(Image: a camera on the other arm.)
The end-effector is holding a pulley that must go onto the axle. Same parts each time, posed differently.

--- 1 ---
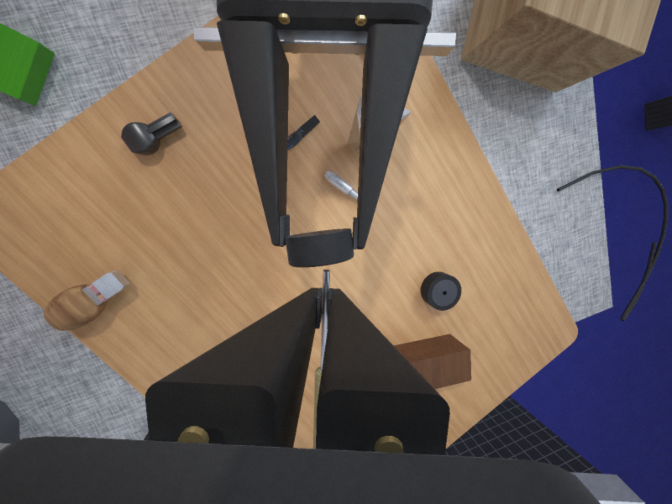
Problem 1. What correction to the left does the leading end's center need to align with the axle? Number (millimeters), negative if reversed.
-2.8
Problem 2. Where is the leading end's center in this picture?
(321, 260)
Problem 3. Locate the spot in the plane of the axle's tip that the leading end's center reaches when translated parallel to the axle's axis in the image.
(321, 268)

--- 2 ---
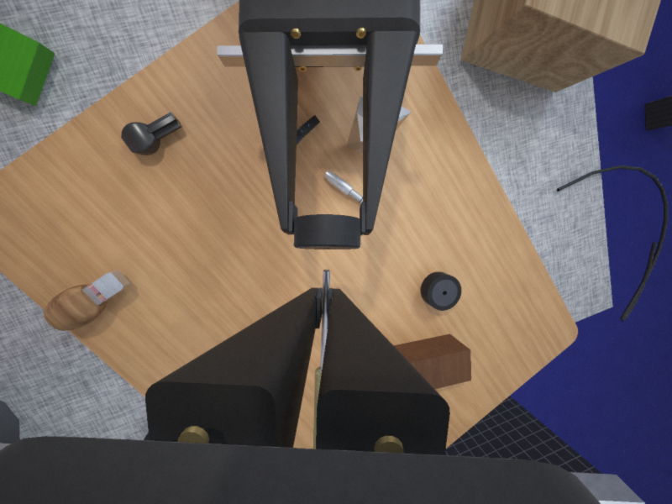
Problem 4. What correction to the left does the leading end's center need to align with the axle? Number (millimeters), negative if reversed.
0.0
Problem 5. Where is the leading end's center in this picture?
(327, 248)
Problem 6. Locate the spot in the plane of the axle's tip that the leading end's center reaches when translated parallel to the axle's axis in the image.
(326, 269)

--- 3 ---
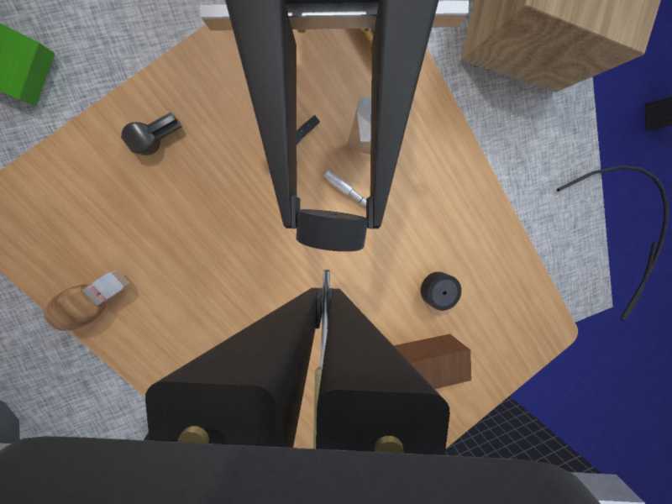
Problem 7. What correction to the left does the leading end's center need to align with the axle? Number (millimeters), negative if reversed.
+1.4
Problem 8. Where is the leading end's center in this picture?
(330, 243)
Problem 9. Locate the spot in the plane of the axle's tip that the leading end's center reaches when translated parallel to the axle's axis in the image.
(329, 270)

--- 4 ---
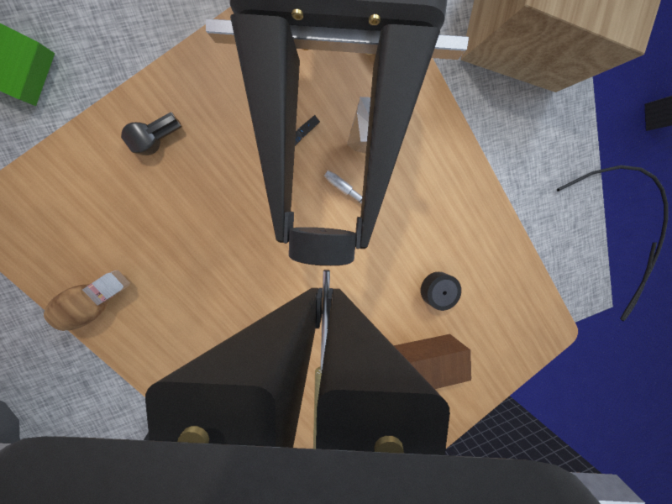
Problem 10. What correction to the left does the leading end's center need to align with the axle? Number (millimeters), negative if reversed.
-3.0
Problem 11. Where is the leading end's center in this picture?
(321, 258)
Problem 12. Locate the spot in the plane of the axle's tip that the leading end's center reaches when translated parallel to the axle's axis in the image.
(321, 268)

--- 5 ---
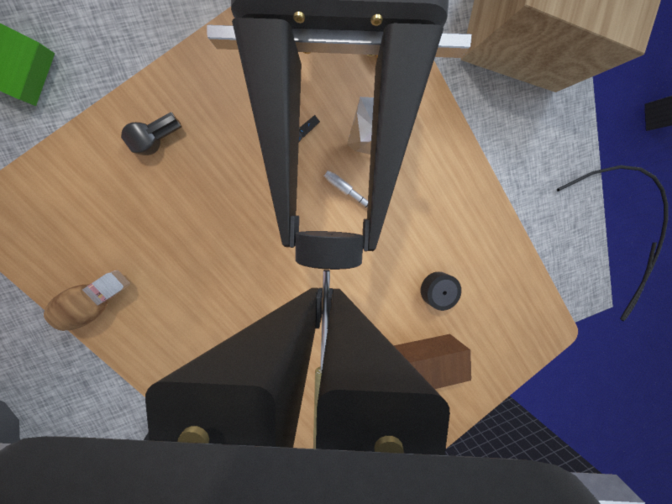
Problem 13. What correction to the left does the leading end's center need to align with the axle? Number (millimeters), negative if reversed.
+1.0
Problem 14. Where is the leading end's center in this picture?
(328, 262)
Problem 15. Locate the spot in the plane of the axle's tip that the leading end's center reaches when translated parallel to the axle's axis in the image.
(328, 269)

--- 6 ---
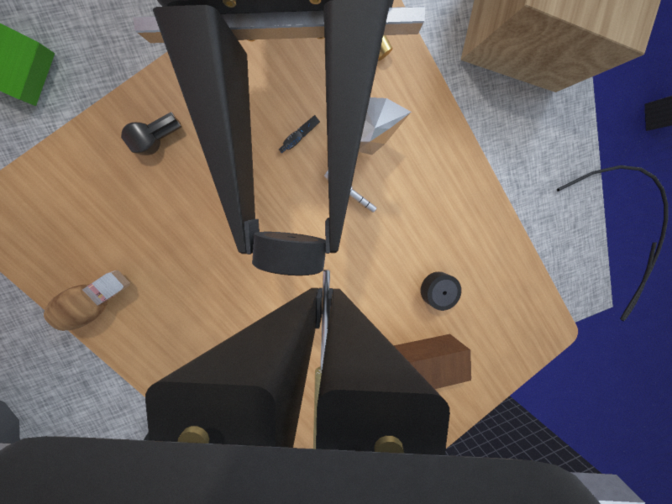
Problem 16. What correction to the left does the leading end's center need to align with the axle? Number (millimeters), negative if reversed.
-20.1
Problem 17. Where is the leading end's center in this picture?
(288, 266)
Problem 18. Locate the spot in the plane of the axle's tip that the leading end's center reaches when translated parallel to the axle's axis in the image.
(288, 272)

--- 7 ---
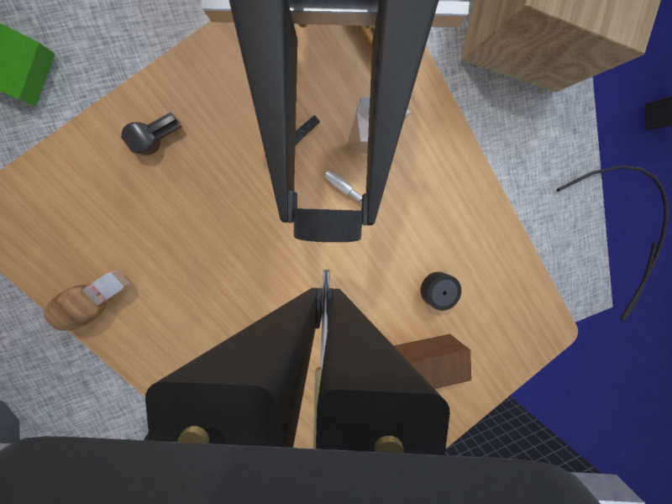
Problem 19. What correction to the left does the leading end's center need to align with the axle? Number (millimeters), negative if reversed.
0.0
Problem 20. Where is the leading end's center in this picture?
(327, 238)
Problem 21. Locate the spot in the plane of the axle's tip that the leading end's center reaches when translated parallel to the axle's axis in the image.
(326, 269)

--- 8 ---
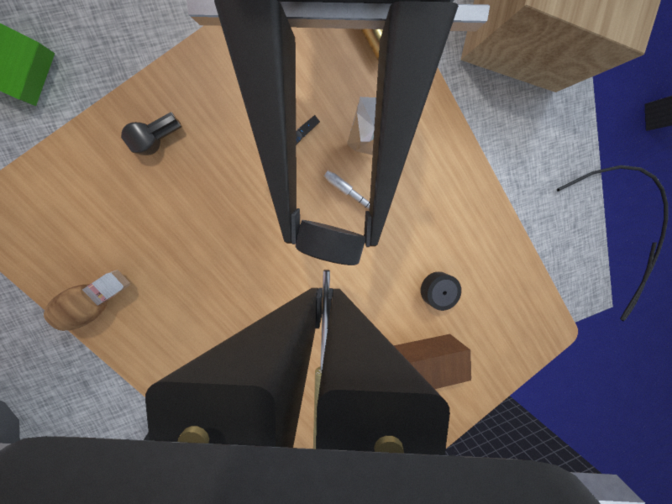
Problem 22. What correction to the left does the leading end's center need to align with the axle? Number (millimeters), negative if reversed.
0.0
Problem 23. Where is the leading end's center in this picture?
(327, 255)
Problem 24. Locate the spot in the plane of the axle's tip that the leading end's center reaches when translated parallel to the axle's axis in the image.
(326, 268)
